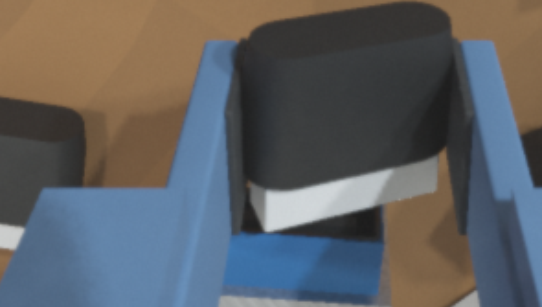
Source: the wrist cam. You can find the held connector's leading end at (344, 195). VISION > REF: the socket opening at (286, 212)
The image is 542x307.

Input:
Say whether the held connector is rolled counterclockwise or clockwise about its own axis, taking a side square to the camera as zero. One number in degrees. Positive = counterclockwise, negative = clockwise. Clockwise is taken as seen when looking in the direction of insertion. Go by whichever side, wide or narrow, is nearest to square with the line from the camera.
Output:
+24

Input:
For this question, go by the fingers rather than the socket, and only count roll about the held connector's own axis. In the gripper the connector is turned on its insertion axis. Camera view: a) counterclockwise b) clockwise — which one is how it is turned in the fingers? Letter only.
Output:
a

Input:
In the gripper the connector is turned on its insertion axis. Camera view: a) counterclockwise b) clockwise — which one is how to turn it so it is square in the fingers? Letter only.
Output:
b

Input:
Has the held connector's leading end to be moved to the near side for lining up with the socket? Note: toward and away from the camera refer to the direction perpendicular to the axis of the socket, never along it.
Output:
no

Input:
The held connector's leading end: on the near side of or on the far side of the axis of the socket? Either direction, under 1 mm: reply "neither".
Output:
near side

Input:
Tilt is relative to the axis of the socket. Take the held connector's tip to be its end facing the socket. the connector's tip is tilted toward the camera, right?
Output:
yes

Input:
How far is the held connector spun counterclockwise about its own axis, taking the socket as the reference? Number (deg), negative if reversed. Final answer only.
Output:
+22

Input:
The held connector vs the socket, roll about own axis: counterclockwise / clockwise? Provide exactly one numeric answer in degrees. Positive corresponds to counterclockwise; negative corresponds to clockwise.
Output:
+22
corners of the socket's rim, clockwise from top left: (200, 189), (375, 201), (376, 237), (193, 224)
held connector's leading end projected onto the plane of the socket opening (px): (341, 225)
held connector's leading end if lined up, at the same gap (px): (289, 183)
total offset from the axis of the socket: 8.8 mm
